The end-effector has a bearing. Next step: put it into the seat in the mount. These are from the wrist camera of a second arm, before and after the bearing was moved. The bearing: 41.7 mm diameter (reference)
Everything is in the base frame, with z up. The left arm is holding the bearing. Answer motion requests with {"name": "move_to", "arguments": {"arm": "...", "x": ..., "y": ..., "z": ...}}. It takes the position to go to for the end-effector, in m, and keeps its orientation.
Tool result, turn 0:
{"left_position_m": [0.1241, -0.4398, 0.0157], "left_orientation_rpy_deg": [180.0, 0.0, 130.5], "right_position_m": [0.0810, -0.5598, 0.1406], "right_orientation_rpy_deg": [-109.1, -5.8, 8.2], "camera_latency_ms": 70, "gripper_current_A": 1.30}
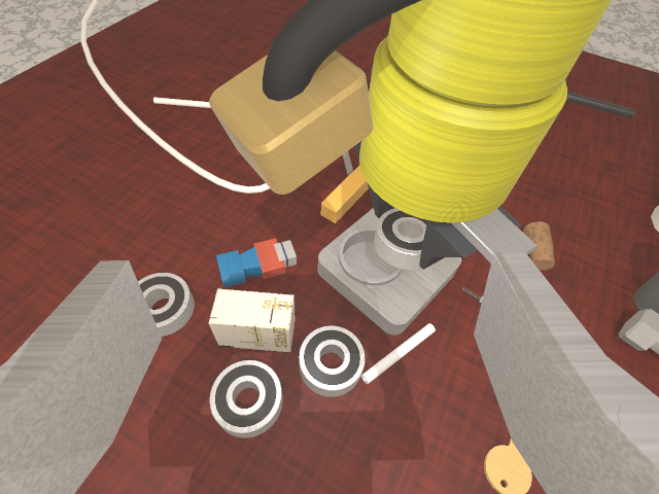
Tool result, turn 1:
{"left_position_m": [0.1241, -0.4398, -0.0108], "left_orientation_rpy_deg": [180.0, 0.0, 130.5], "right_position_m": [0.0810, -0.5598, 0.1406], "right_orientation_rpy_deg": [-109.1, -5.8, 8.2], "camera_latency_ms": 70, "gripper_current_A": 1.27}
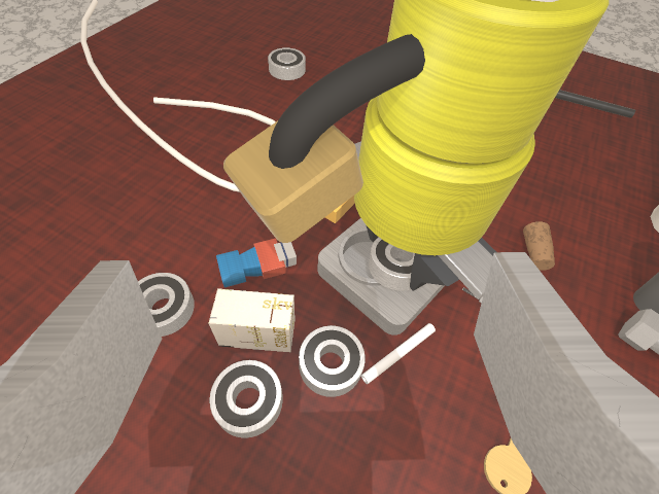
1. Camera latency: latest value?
70 ms
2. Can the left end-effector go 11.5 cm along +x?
{"name": "move_to", "arguments": {"arm": "left", "x": 0.2391, "y": -0.4398, "z": -0.0108}}
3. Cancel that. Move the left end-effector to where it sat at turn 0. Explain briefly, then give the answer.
Now at [0.1241, -0.4398, -0.0108]
Move by [0.0000, 0.0000, 0.0265]
x: 0.1241 + 0.0000 = 0.1241
y: -0.4398 + 0.0000 = -0.4398
z: -0.0108 + 0.0265 = 0.0157
Final answer: {"name": "move_to", "arguments": {"arm": "left", "x": 0.1241, "y": -0.4398, "z": 0.0157}}
